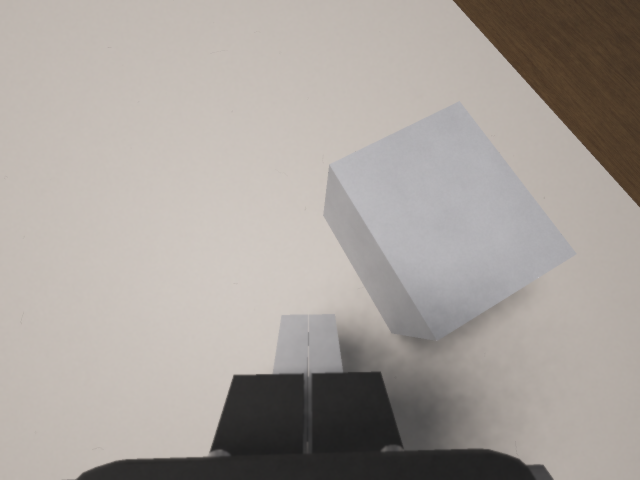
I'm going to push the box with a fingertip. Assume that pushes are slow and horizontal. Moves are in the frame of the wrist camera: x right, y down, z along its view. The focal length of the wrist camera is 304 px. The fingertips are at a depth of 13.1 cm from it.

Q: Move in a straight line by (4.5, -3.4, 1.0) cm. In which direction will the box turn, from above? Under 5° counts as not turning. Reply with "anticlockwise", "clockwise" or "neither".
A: neither

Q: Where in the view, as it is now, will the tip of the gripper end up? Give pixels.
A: (406, 243)

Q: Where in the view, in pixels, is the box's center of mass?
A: (421, 230)

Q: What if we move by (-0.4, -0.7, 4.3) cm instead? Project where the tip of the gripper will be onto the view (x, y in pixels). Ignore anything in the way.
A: (305, 289)

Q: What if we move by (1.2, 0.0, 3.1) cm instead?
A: (332, 307)

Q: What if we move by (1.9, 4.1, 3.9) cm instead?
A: (345, 378)

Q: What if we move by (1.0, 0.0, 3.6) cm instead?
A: (329, 305)
